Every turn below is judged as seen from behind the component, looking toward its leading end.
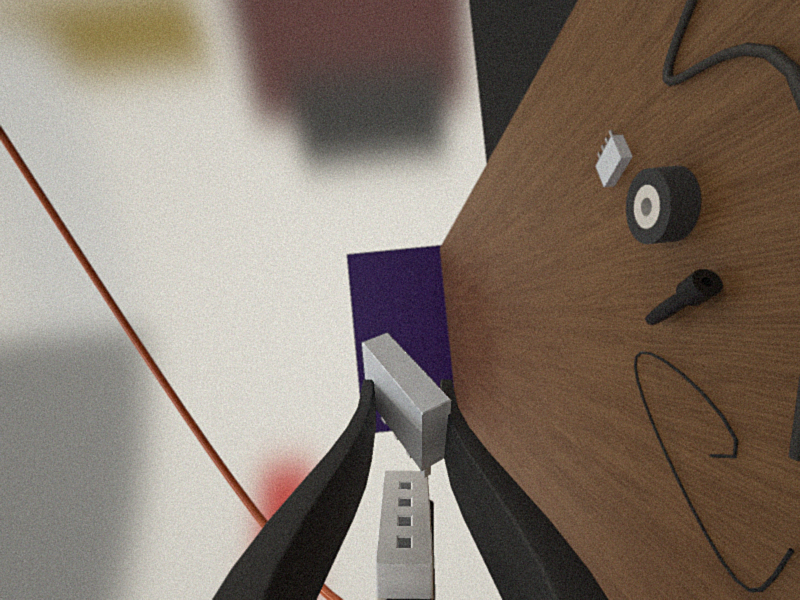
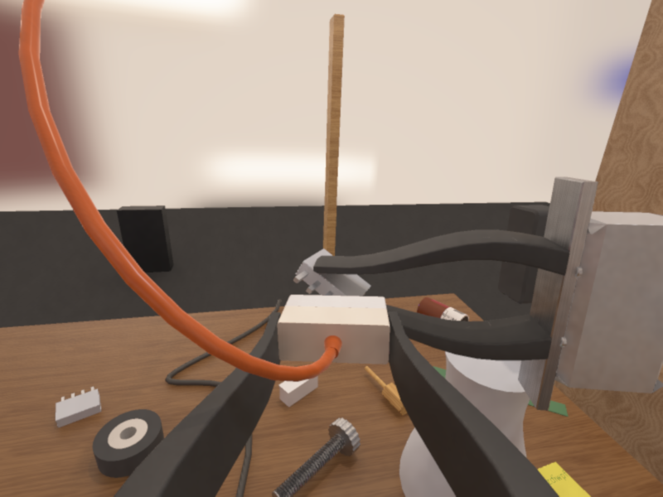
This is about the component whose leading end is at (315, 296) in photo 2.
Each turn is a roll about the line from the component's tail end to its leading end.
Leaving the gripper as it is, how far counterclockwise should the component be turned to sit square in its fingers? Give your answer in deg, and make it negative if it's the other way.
-32
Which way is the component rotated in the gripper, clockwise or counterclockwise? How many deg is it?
32 degrees counterclockwise
